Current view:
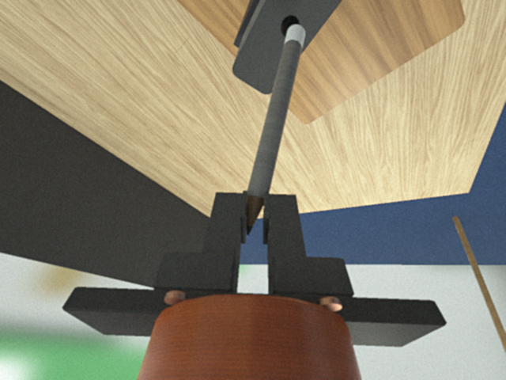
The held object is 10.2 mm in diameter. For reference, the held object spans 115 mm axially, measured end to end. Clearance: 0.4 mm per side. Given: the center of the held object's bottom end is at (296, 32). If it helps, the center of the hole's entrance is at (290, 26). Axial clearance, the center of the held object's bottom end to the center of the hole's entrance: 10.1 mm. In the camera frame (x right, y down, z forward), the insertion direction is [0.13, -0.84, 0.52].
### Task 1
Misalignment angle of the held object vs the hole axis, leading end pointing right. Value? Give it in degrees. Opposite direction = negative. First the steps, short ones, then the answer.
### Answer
Leading end at (296, 32)
50 mm back along its center line: (278, 108)
If it were straight, that would be at (293, 83)
The difference has a component of 13.6 px left
At about 2.13 px/mm, that's 13.6 / 2.13 = 6.4 mm
Its back end leans asin(6.4 / 50) = 7° that way, so its leading end points right
Final answer: +7
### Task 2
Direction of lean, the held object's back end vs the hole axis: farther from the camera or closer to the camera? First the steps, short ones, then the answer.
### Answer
If it were straight, the held object would be seen about 21° from end-on
It's seen about 39° from end-on
Its back end leans 39 - 21 = 18° farther from the camera, so its leading end points closer to the camera
Final answer: Farther
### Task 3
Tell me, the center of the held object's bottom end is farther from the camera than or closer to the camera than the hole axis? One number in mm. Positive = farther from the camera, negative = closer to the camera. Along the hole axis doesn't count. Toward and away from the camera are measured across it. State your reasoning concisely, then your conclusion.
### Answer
Leading end at (296, 32), hole at (290, 26)
Gap along the axis ≈ 10.1 mm
Pushed straight in, it lands at (296, 24)
Its miss has a component of 2.1 px closer to the camera
Scale that way ≈ 2.01 px/mm
Offset = 2.1 / 2.01 = 1.0 mm
Final answer: -1.0
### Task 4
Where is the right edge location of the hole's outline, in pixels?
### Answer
(299, 26)
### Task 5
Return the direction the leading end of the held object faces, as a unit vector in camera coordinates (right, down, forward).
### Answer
[0.23, -0.94, 0.24]
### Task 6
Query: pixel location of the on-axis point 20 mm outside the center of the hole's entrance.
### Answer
(288, 43)
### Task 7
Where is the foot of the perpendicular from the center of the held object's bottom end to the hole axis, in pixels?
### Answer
(289, 34)
